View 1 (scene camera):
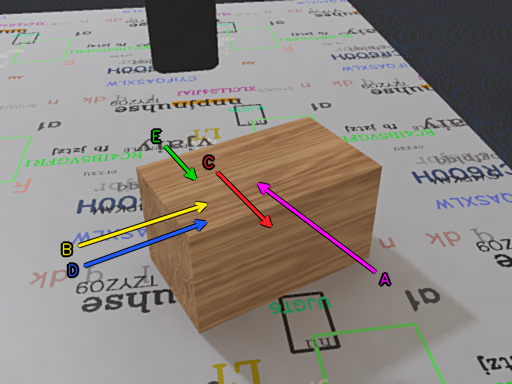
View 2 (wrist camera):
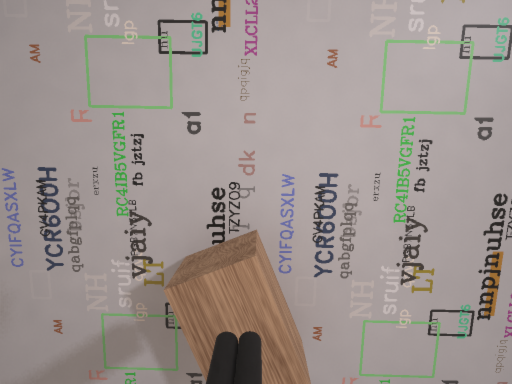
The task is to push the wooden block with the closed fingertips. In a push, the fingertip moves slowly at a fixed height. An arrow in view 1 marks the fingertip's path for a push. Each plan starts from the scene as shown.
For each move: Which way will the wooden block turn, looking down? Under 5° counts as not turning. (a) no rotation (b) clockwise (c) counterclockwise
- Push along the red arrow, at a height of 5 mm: b
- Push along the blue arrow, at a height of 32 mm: a
